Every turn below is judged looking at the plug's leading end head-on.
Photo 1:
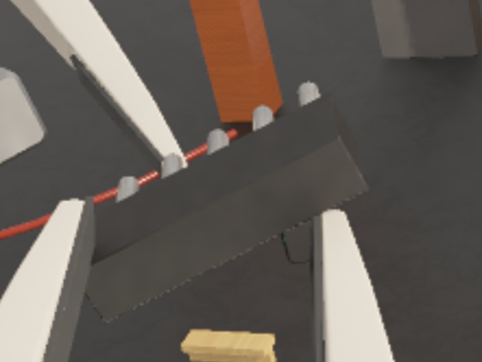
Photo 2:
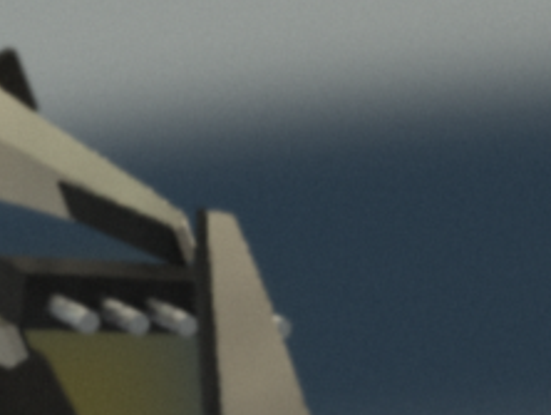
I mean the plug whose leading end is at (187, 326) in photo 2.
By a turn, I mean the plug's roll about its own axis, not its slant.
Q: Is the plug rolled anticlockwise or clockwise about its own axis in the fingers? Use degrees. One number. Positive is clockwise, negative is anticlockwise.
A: +31
